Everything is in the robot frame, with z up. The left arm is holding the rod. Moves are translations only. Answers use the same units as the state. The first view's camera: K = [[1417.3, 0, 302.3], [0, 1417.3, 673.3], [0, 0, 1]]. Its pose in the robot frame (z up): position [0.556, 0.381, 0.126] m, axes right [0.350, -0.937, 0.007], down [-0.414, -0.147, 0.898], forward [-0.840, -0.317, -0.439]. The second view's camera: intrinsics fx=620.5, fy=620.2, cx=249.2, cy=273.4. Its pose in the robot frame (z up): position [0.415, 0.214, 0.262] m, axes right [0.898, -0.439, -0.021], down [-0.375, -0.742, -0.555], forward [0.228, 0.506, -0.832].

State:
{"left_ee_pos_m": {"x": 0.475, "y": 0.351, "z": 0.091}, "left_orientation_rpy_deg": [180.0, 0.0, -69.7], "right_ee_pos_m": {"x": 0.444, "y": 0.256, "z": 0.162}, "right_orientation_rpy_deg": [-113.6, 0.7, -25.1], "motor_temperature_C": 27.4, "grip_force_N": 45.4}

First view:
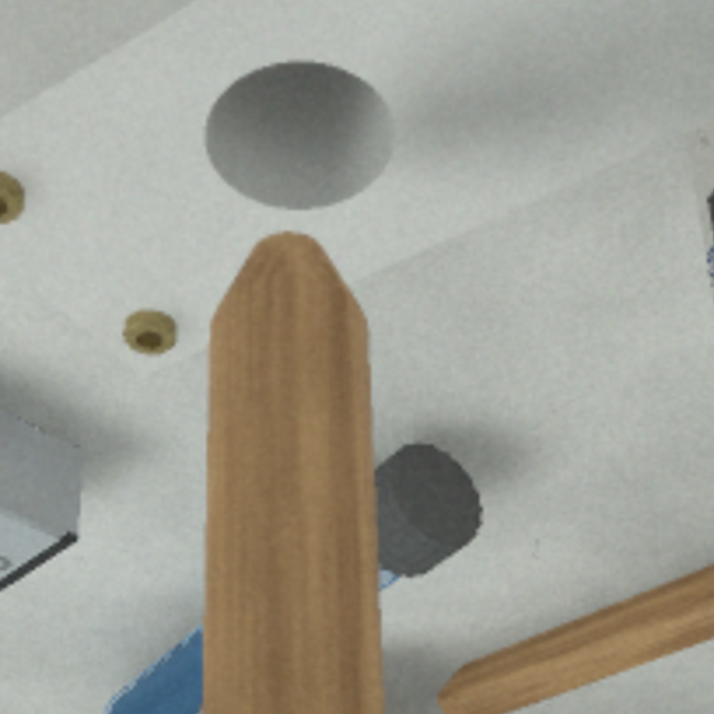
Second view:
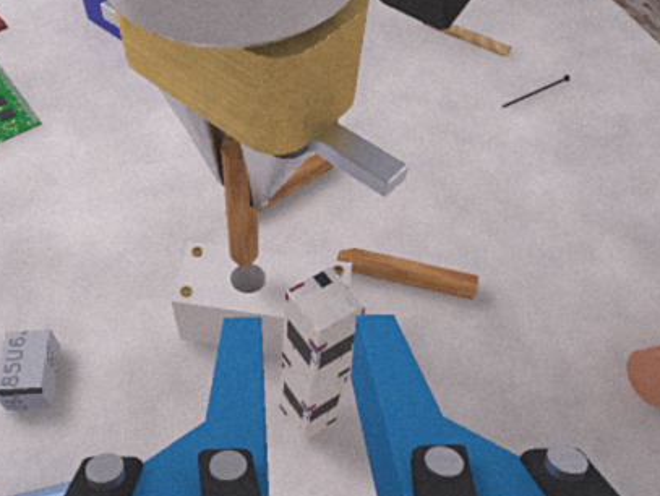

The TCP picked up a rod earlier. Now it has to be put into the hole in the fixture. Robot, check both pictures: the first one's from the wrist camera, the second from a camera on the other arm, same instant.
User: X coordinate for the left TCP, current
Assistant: 0.475 m
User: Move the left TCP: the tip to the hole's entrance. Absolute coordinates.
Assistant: {"x": 0.476, "y": 0.350, "z": 0.079}
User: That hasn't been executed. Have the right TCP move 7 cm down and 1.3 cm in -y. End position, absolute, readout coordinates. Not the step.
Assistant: {"x": 0.444, "y": 0.243, "z": 0.092}
